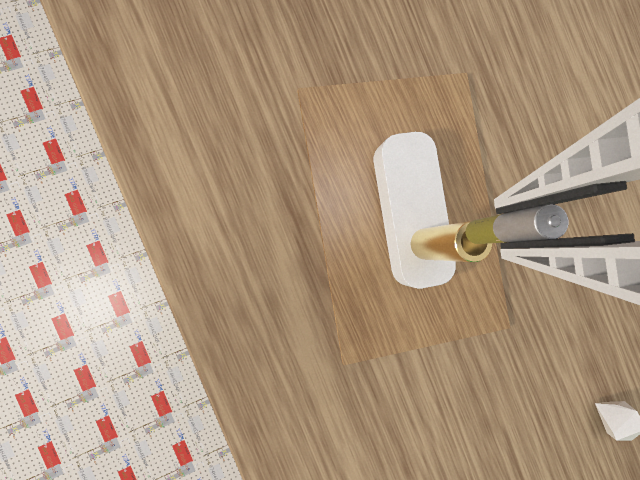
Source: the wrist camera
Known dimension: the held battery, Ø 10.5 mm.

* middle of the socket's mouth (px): (474, 241)
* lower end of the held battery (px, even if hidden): (477, 231)
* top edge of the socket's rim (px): (473, 227)
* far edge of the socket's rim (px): (487, 240)
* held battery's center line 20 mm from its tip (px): (504, 228)
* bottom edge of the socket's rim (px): (475, 256)
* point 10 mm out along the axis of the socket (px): (488, 240)
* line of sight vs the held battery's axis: 27°
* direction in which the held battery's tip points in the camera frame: [-0.04, 0.05, 1.00]
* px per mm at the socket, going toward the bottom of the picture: 2.2
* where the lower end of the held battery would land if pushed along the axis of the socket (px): (464, 233)
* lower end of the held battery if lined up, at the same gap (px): (487, 241)
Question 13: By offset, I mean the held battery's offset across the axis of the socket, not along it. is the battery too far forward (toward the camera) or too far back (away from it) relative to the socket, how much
too far forward, 4 mm
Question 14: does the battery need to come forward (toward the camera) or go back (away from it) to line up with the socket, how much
back, 4 mm
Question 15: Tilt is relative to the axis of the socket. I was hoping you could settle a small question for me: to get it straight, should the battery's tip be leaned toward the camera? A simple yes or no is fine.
Yes
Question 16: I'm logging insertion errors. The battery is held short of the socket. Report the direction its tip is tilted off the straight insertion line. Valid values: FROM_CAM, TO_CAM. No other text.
FROM_CAM
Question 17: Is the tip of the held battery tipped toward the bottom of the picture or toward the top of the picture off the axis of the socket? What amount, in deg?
1° down
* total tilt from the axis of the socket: 6°
